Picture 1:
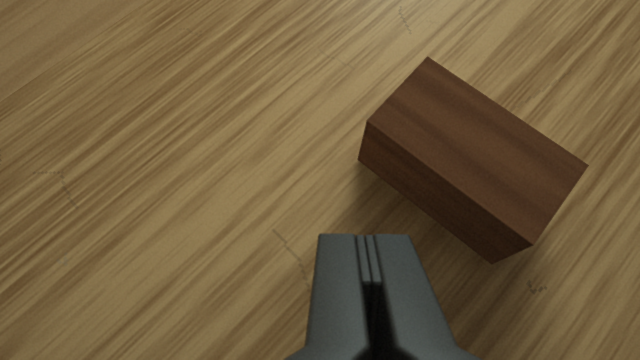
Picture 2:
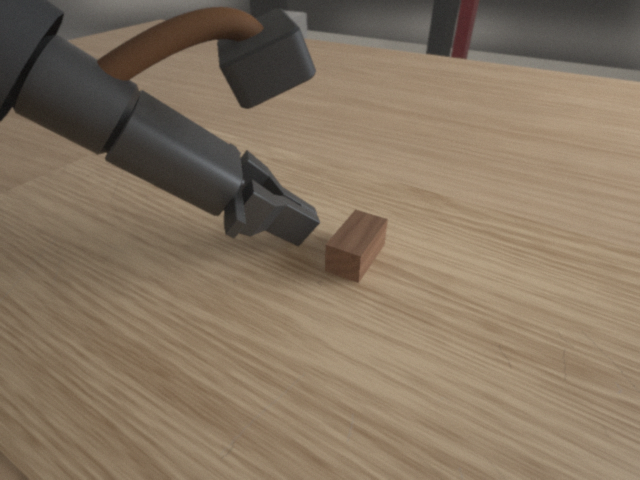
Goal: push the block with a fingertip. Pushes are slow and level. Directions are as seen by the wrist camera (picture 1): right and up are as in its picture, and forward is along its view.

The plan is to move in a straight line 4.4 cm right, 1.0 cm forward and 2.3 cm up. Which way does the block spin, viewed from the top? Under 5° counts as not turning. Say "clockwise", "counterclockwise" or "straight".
counterclockwise
